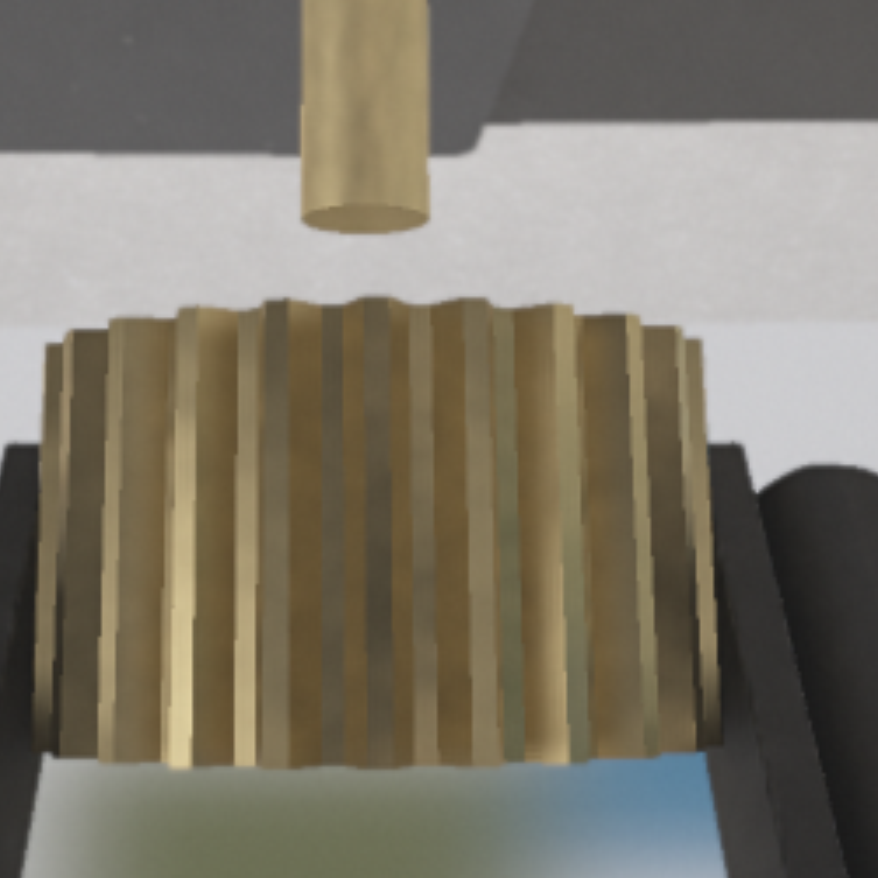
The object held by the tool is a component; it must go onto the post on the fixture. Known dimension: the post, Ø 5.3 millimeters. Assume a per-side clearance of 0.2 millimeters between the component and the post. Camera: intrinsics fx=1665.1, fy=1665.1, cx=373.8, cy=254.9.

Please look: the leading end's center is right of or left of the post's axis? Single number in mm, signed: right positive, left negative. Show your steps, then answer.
Leading end at [373, 359], post at [365, 220]
Gap along the axis ≈ 5.0 mm
Pushed straight on, it lands at [372, 248]
Its miss has a component of 7.6 px right
Scale that way ≈ 23.46 px/mm
Offset = 7.6 / 23.46 = 0.3 mm
Answer: 0.3
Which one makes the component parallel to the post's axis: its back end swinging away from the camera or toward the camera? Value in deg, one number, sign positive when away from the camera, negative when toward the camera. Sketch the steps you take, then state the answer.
If it were straight, the component would be seen about 81° from end-on
It's seen about 81° from end-on
Its back end leans 81 - 81 = 0°
Answer: 0
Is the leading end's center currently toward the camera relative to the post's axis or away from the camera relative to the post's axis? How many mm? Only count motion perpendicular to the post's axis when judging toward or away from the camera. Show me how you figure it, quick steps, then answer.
Leading end at [373, 359], post at [365, 220]
Gap along the axis ≈ 5.0 mm
Pushed straight on, it lands at [372, 248]
Its miss has a component of 27.9 px away from the camera
Scale that way ≈ 5.31 px/mm
Offset = 27.9 / 5.31 = 5.3 mm
Answer: 5.3 mm away
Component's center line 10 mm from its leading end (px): [375, 593]
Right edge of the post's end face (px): [429, 220]
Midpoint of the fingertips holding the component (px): [374, 506]
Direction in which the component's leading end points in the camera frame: [-0.01, -0.98, 0.22]
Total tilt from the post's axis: 0°
